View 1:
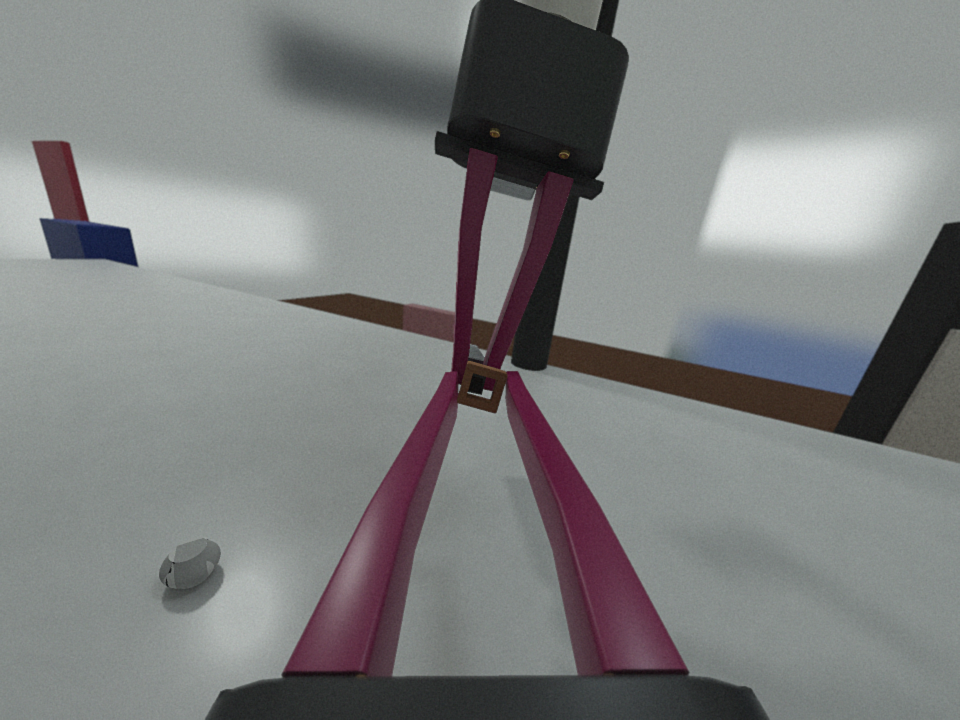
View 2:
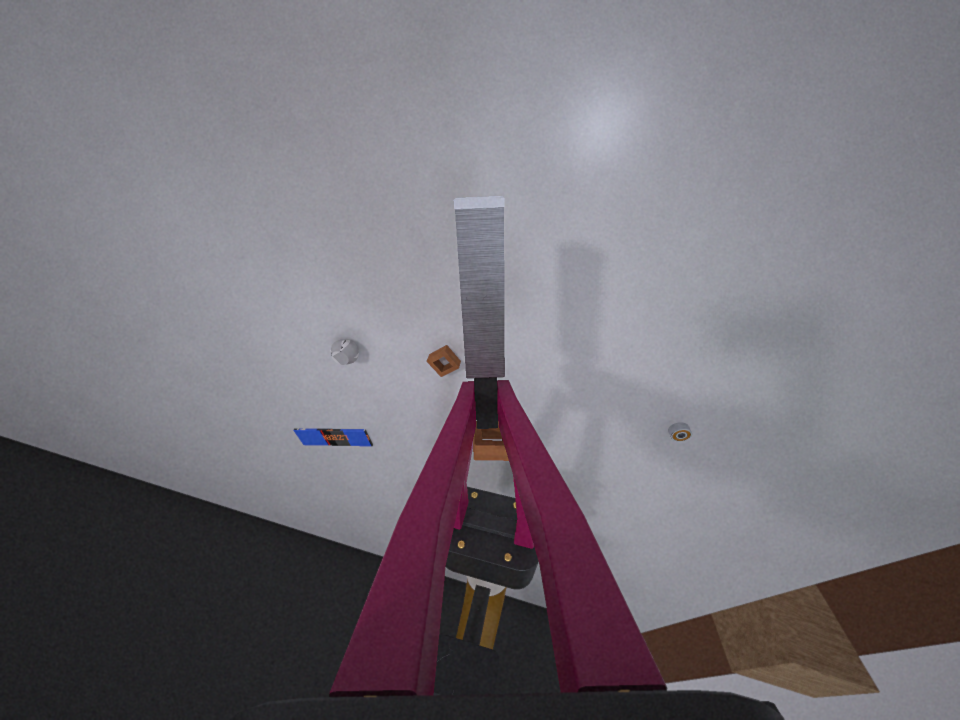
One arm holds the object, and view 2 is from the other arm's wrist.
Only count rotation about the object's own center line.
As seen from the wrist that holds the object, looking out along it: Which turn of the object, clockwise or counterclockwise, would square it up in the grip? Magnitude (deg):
Counterclockwise, 16°
